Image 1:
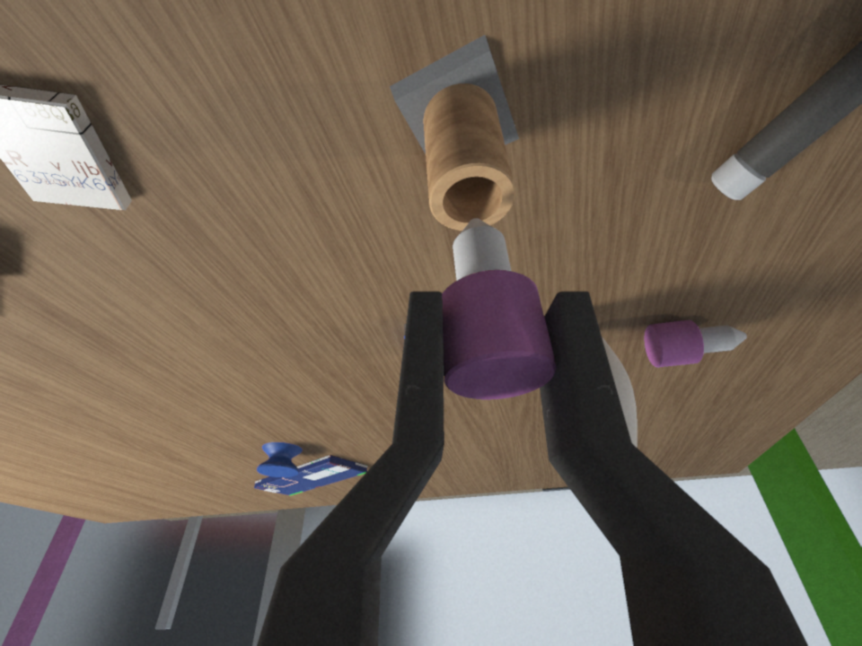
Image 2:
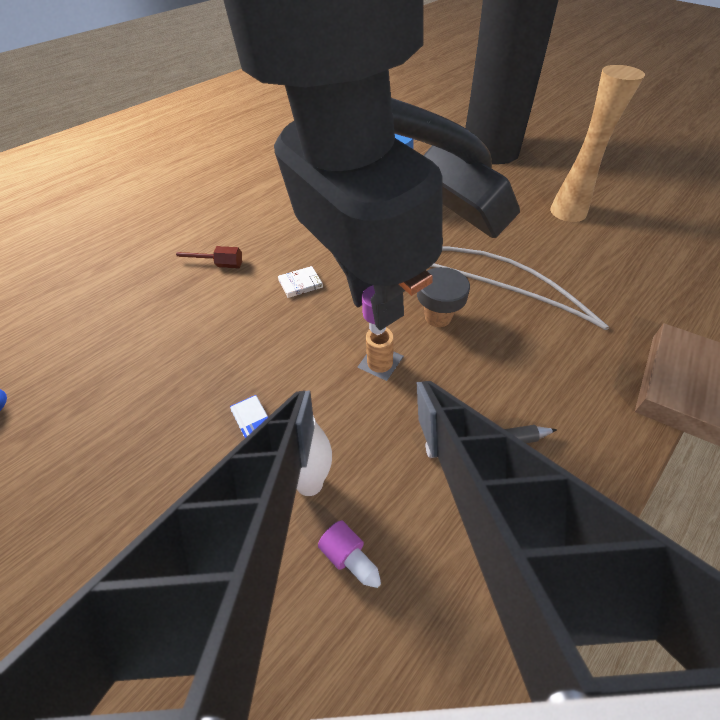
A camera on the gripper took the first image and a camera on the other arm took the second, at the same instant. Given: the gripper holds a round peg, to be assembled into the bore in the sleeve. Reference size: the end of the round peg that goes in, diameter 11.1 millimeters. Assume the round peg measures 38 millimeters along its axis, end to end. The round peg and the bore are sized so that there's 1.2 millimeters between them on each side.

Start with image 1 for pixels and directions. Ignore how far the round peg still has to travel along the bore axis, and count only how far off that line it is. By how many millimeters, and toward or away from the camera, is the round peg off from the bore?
1.8 mm away from the camera.
